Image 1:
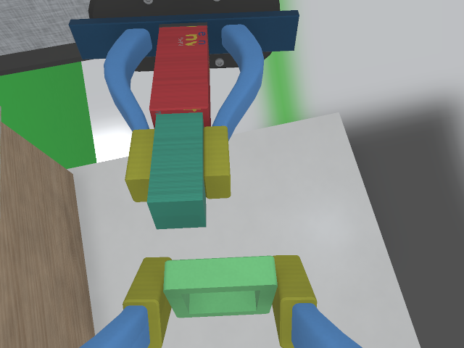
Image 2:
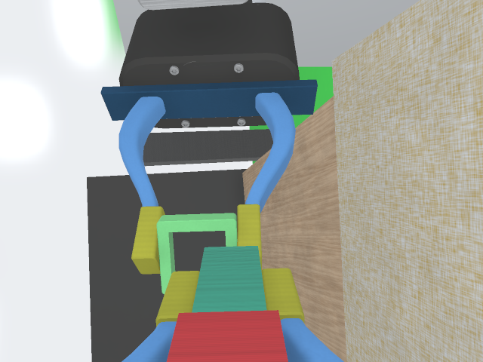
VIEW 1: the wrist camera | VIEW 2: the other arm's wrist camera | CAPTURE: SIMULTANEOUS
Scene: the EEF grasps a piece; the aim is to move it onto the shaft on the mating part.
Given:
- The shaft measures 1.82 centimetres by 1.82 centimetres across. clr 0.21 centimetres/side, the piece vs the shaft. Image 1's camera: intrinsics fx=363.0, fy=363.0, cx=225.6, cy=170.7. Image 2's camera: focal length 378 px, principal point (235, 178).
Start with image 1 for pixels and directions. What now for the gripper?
Swing the piece's rear end 2° closer to the camera, pivoting on its leading end. Move the piece 14.3 mm left and 3.5 mm closer to the camera. Then guide it straight on.
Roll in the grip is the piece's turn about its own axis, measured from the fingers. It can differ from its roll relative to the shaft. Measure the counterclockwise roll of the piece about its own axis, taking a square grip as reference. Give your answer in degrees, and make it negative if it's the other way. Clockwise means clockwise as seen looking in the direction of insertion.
0
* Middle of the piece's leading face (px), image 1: (221, 276)
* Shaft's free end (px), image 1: (178, 215)
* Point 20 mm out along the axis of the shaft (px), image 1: (175, 271)
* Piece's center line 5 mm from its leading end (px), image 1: (221, 291)
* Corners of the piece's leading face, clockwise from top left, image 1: (164, 260), (274, 254), (266, 289), (178, 293)
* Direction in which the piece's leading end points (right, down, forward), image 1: [-0.04, -0.82, 0.57]
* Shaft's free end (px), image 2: (232, 270)
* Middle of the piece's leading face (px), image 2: (198, 258)
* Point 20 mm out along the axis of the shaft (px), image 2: (232, 246)
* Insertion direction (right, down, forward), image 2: [0.00, 0.24, -0.97]
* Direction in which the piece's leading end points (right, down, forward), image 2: [0.00, 0.20, -0.98]
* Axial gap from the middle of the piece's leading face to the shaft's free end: 20.5 mm
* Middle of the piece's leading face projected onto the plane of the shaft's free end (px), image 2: (192, 284)
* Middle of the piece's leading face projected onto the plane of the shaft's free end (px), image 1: (219, 220)
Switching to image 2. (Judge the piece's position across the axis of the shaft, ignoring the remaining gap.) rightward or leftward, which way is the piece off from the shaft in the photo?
leftward
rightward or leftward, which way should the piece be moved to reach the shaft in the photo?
rightward
